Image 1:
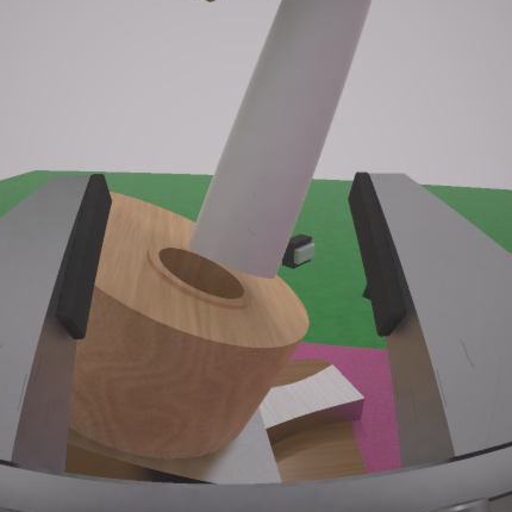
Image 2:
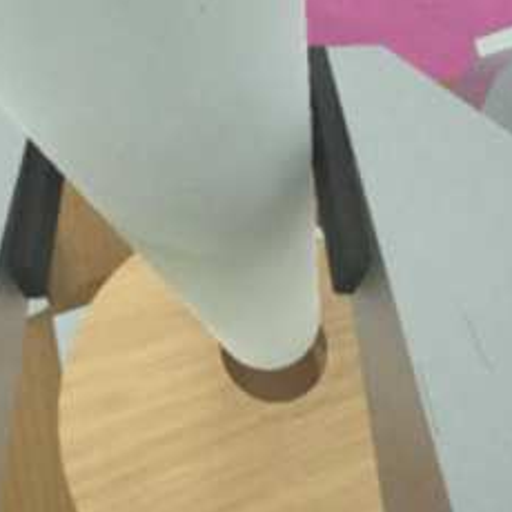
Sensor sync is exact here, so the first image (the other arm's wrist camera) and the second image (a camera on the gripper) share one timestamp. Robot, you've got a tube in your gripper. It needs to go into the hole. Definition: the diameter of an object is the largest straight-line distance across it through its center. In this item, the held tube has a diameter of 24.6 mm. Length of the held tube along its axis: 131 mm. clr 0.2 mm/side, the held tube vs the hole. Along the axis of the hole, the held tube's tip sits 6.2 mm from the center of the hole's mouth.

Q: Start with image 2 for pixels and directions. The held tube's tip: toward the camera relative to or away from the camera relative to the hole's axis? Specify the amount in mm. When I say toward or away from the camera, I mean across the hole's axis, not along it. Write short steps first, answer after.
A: Image 2: leading end at (265, 311), hole at (273, 343)
Image 1: leading end at (231, 260), hole at (202, 272)
Let g be the gap along the axis, d the offset away from image 2's camera, and s the offset to the right in image 2
s ≈ -2.9 mm
In image 2 it looks 6.4 mm out along the axis: 0.28 g + 0.96 d + 0.03 s = 6.4
In image 1 it looks 6.2 mm out along the axis: 0.94 g - 0.1 d - 0.32 s = 6.2
Solving: g = 6.1 mm, d = 5.0 mm
Answer: away, 5.0 mm
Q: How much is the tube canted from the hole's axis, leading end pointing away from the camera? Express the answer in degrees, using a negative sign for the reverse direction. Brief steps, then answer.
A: Leading end at (265, 311)
50 mm back along its center line: (239, 247)
If it were straight, that would be at (279, 210)
The difference has a component of 42.1 px toward the camera
At about 5.62 px/mm, that's 42.1 / 5.62 = 7.5 mm
Its tail end leans asin(7.5 / 50) = 9° that way, so its leading end points away from the camera
Answer: 9
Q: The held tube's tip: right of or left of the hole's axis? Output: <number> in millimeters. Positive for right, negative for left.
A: -2.9
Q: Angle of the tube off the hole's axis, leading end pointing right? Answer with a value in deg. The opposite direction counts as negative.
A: 6
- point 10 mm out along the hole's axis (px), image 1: (218, 239)
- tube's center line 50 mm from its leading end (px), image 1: (296, 86)
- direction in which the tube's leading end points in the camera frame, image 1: [-0.35, 0.94, 0.01]
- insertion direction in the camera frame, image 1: [-0.44, 0.88, 0.16]
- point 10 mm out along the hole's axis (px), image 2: (275, 330)
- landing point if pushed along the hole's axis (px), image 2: (264, 319)
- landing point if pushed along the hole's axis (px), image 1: (221, 280)
